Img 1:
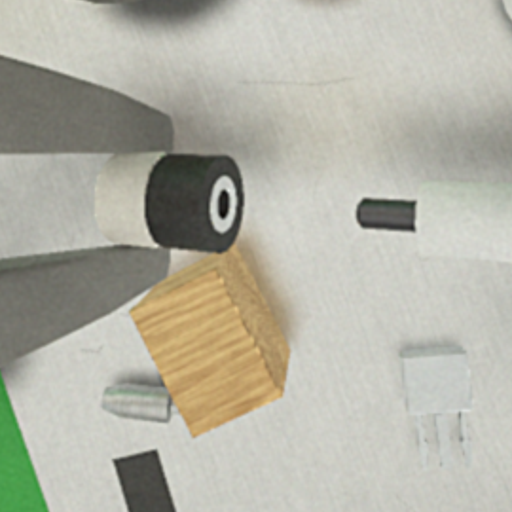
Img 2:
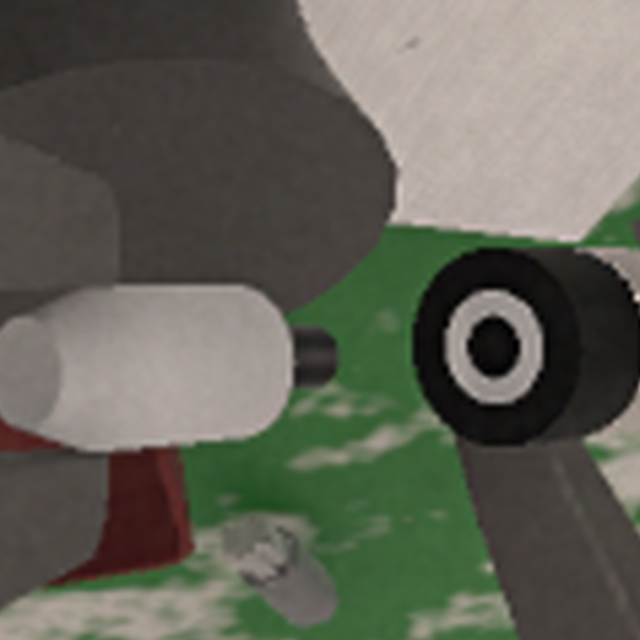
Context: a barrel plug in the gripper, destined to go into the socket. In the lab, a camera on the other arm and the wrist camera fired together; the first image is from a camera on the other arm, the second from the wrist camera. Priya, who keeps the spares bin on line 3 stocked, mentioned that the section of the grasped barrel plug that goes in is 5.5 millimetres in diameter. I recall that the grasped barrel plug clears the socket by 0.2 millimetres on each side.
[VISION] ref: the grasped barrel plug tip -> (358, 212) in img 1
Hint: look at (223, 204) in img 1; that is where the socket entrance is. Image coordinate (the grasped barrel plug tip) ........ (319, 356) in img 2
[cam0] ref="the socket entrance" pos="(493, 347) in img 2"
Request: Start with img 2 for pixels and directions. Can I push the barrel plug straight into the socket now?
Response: Yes. It's lined up and straight, so guide it straight in.
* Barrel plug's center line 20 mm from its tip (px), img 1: (480, 220)
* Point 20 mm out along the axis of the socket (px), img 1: (323, 210)
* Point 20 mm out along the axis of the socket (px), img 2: (364, 354)
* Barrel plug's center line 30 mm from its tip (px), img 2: (65, 370)
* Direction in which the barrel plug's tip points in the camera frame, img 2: [0.67, 0.02, 0.74]
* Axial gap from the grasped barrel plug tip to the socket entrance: 26.4 mm
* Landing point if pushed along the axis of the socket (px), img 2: (493, 347)
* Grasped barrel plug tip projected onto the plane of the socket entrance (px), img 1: (223, 204)
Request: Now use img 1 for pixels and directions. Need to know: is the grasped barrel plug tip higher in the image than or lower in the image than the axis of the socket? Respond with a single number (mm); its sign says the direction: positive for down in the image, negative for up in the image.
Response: 0.0
